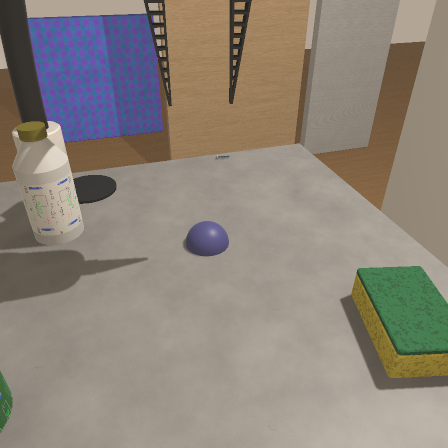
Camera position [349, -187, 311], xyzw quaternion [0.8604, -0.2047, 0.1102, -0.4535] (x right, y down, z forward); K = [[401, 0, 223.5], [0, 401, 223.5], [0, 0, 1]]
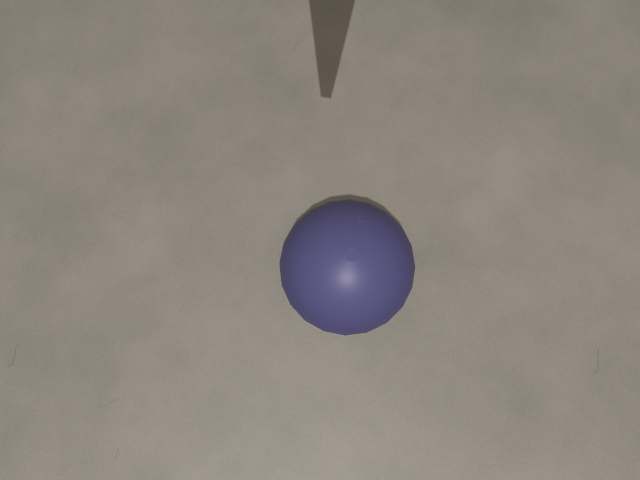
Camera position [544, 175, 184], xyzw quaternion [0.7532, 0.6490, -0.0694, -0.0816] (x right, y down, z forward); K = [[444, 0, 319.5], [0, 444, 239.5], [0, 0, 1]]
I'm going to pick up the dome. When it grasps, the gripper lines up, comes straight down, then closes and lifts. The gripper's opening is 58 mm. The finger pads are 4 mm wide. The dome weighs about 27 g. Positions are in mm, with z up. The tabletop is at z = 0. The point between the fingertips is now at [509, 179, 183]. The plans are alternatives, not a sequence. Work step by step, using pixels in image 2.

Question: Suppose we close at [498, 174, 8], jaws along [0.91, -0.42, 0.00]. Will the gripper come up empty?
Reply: Open fingertips: [280, 291] and [321, 158]
Their height above the table: 8 mm
Way in: clear.
The fingers overlap it by 11 mm from their tips.
They only catch its edge, so the first finger pushes it aside.
Answer: Yes

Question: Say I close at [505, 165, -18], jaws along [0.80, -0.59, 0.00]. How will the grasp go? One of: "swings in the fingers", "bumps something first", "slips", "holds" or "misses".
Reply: Open fingertips: [254, 309] and [315, 200]
Their height above the table: -18 mm
Way in: a finger hits the table at [249, 314].
Answer: bumps something first
